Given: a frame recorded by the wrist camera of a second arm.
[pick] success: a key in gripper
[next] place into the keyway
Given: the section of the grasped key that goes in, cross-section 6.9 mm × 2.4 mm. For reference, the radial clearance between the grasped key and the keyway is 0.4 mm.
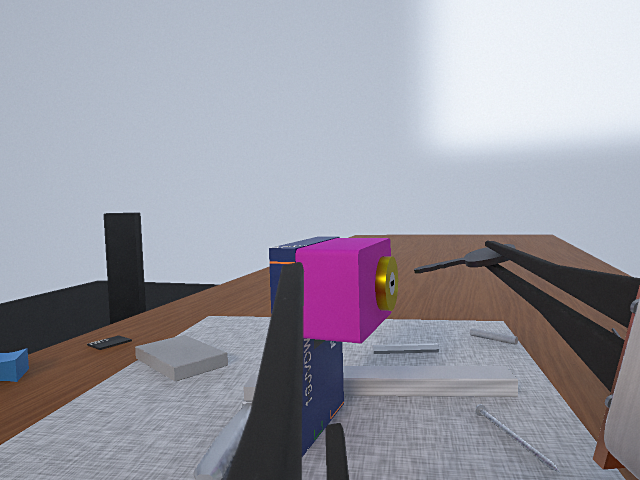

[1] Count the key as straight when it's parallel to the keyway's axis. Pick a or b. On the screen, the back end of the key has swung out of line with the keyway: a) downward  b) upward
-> b

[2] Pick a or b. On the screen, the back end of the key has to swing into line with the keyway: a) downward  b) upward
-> a

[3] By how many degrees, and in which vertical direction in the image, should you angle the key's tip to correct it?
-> 14° up

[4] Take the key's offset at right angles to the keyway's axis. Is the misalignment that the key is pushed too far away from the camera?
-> Yes

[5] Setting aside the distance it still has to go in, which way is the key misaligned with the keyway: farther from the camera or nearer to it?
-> Farther

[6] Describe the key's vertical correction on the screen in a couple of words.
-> Move it down

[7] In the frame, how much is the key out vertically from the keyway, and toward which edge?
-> 7.5 mm, toward the top edge

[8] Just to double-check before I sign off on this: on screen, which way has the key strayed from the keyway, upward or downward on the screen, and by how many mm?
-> Upward, 7.5 mm
